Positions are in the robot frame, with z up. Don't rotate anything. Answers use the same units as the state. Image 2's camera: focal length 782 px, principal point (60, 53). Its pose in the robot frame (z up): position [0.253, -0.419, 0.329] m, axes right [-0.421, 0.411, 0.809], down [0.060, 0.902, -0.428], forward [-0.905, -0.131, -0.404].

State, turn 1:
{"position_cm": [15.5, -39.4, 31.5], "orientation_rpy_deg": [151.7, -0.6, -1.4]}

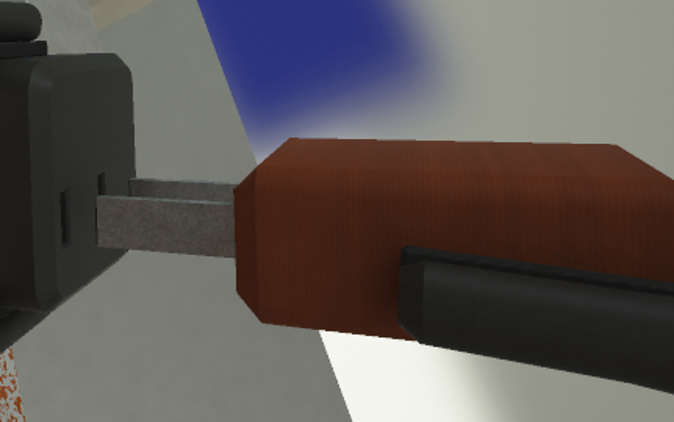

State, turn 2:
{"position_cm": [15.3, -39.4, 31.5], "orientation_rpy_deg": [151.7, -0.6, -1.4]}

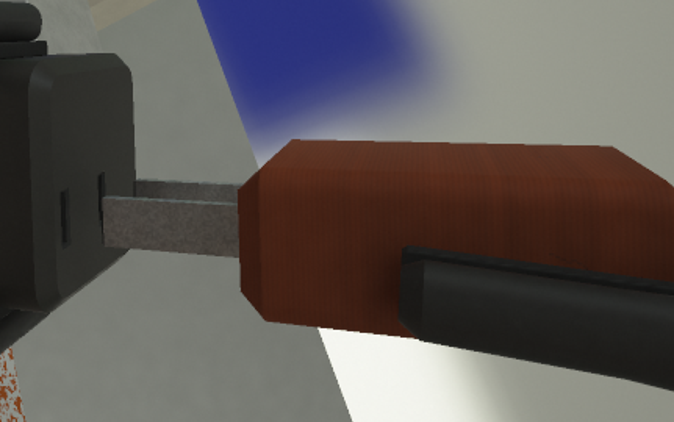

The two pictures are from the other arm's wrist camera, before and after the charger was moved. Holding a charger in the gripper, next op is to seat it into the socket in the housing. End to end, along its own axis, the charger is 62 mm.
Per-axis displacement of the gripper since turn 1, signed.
[-0.2, 0.0, 0.0]
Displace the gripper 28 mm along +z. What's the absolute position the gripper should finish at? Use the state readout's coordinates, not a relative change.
[15.3, -39.4, 34.3]
